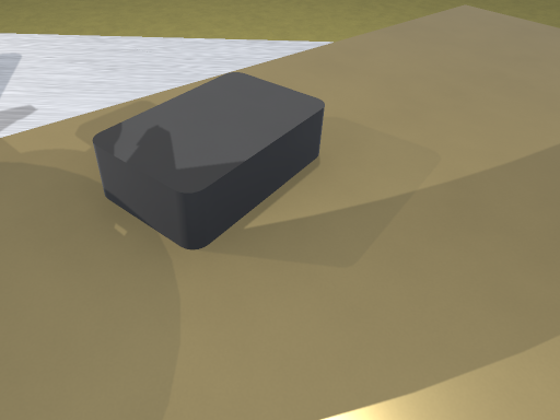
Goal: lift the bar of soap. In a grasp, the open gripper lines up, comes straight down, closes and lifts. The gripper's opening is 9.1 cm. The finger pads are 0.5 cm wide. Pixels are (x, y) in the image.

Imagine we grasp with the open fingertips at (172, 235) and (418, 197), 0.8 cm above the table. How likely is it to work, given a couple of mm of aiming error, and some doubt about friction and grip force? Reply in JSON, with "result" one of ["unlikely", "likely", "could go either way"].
{"result": "unlikely"}
